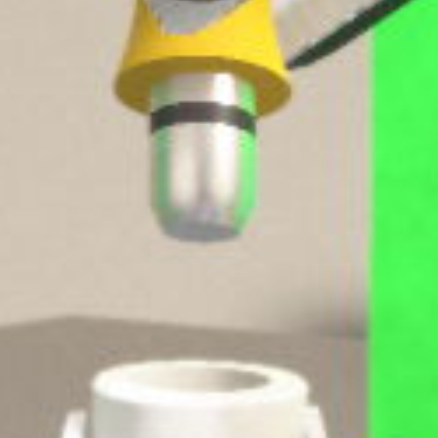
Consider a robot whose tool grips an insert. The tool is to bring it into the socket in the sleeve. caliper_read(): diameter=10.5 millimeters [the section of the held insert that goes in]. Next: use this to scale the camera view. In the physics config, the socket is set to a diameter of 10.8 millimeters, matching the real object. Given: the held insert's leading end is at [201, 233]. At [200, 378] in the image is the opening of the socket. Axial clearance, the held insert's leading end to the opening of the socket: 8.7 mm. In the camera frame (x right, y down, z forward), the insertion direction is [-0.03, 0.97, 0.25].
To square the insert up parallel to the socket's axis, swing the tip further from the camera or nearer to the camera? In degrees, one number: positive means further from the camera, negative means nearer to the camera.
18
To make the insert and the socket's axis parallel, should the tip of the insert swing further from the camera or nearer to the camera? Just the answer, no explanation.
Further
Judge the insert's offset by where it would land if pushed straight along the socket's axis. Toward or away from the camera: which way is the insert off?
Away from the camera
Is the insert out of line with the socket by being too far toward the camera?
No
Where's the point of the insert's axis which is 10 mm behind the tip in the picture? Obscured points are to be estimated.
[202, 133]
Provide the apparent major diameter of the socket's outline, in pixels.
145 px
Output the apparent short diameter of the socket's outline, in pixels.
26 px
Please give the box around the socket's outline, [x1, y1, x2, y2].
[127, 366, 272, 392]
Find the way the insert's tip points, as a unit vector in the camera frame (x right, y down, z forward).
[0.00, 1.00, -0.07]
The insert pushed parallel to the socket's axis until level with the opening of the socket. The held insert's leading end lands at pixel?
[200, 321]
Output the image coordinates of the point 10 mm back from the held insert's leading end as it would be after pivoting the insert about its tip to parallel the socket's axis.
[202, 127]
